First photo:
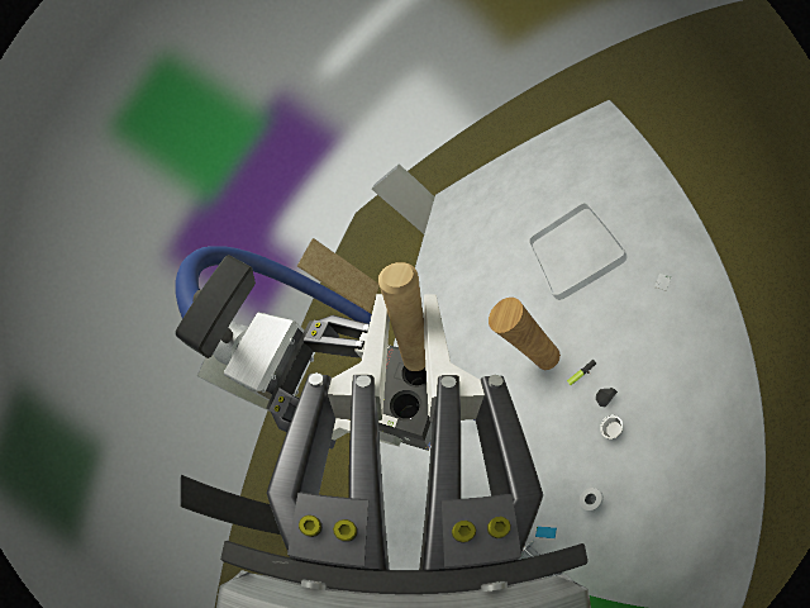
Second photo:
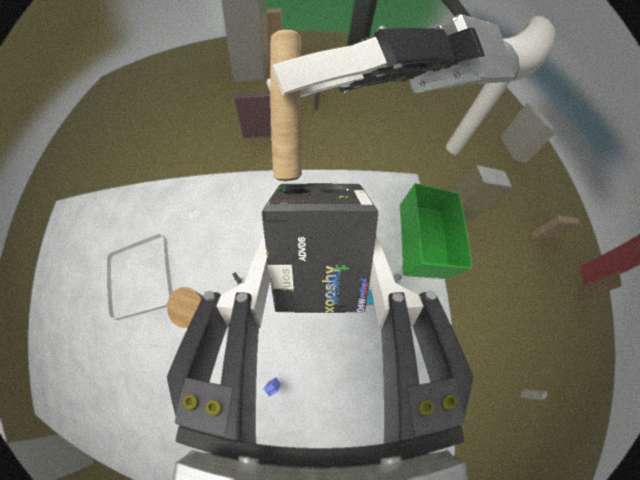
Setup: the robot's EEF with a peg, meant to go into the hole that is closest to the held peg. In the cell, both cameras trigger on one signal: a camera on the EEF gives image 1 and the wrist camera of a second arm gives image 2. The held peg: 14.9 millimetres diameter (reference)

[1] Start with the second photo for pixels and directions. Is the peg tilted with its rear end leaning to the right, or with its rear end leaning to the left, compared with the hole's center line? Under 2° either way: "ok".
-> ok

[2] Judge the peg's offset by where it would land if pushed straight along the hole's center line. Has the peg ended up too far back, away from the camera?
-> No

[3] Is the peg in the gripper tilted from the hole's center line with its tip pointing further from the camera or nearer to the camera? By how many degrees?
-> 0°

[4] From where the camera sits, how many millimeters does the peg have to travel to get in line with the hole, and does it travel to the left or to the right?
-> 4.9 mm, to the right
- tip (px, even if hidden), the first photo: [415, 360]
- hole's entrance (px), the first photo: [417, 372]
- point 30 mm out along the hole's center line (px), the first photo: [412, 351]
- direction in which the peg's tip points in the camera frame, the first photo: [0.12, 0.56, 0.82]
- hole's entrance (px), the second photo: [297, 189]
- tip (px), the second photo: [287, 178]
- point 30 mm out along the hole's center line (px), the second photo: [296, 133]
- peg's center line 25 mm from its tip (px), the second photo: [286, 131]
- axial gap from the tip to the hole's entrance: 6.3 mm
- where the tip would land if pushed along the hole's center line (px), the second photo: [288, 190]
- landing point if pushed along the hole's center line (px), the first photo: [416, 364]
